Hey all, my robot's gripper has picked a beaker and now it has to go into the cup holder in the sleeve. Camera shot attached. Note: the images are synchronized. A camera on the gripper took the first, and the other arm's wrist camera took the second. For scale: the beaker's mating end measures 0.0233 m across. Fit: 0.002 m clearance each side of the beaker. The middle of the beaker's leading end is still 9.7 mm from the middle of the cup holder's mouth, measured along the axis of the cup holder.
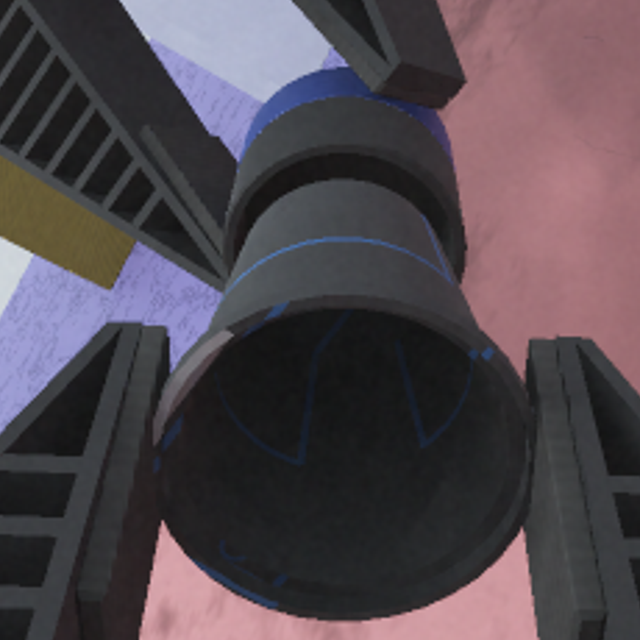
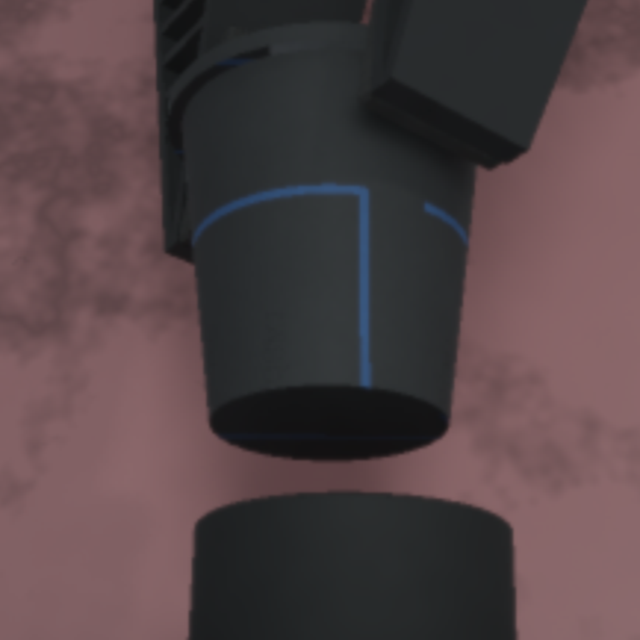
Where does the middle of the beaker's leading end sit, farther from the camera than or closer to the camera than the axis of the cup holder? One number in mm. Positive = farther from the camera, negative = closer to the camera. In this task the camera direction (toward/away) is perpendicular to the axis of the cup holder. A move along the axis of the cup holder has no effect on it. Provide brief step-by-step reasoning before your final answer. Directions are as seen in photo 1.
Photo 1: leading end at [342, 271], cup holder at [344, 254]
Photo 2: leading end at [329, 426], cup holder at [353, 529]
Let g be the gap along the axis, d the offset away from photo 1's camera, and s the offset to the right in photo 1
s ≈ -0.2 mm
In photo 1 it looks 2.0 mm out along the axis: 0.48 g + 0.88 d = 2.0
In photo 2 it looks 9.8 mm out along the axis: 0.98 g - 0.12 d - 0.18 s = 9.8
Solving: g = 9.6 mm, d = -3.0 mm
Final answer: -3.0
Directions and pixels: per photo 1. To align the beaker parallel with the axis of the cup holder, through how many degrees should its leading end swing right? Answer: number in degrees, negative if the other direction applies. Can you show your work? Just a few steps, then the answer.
Leading end at [342, 271]
30 mm back along its center line: [344, 435]
If it were straight, that would be at [335, 434]
The difference has a component of 8.4 px right
At about 10.94 px/mm, that's 8.4 / 10.94 = 0.8 mm
Its rear end leans asin(0.8 / 30) = 2° that way, so its leading end points left
Final answer: +2
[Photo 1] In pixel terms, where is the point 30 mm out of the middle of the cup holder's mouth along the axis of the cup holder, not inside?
[338, 399]
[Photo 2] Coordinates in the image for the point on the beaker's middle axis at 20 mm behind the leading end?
[330, 240]
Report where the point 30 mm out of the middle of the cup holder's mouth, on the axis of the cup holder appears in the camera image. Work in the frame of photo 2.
[356, 243]
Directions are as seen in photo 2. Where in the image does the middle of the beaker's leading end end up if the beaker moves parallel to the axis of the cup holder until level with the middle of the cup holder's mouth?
[327, 525]
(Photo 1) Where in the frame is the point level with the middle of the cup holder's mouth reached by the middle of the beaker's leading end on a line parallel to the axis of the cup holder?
[343, 232]
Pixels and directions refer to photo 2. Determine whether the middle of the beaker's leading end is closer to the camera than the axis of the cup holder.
yes
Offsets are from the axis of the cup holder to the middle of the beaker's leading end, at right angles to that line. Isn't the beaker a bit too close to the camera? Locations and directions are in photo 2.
Yes
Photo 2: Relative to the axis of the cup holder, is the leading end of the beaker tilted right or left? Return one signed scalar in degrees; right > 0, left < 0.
+1
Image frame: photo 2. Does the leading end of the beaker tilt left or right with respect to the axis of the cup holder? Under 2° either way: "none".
none
